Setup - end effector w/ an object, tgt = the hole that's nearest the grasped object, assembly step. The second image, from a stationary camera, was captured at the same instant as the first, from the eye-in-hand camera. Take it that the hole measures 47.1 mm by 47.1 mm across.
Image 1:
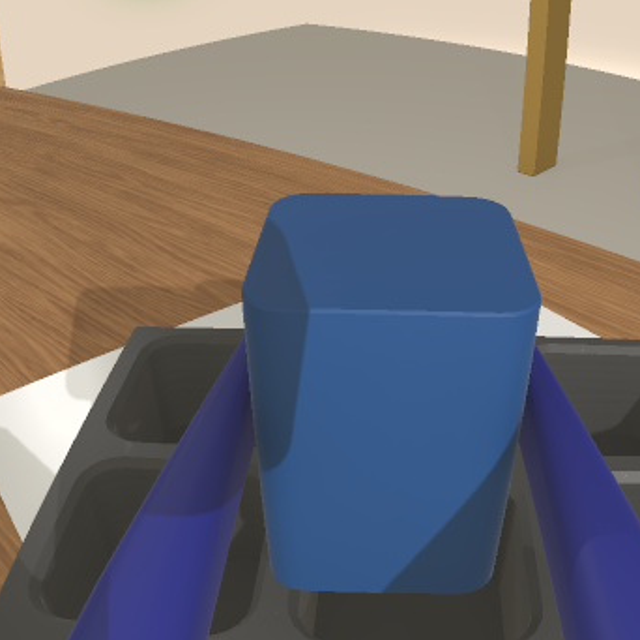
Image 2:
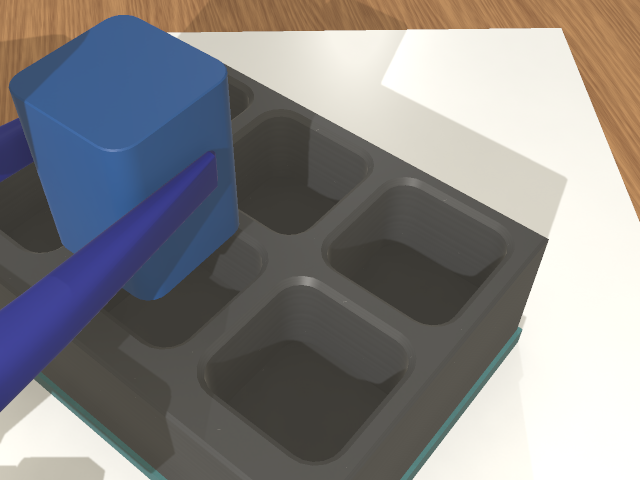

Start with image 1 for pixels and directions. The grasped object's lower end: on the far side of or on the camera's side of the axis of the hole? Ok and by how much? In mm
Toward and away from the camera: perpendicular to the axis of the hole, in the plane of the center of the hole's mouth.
far side, 1 mm
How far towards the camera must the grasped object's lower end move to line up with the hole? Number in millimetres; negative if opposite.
1
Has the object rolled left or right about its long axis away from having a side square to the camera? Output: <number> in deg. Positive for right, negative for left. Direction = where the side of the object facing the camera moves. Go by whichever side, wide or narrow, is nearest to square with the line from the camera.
1
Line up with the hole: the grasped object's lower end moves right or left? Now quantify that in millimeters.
right, 7 mm
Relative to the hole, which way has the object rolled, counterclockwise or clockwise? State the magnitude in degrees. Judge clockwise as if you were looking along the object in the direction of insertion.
counterclockwise, 1°
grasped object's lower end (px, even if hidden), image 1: [382, 511]
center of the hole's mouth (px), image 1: [415, 550]
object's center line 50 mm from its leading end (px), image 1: [389, 296]
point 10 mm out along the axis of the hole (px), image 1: [418, 517]
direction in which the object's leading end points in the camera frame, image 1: [-0.01, 0.82, 0.57]
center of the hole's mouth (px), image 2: [168, 264]
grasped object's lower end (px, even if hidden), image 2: [151, 230]
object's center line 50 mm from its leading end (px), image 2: [125, 105]
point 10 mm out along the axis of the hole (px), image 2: [164, 244]
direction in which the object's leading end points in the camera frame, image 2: [-0.02, 0.65, 0.76]
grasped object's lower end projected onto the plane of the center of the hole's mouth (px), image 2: [155, 250]
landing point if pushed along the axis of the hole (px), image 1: [381, 543]
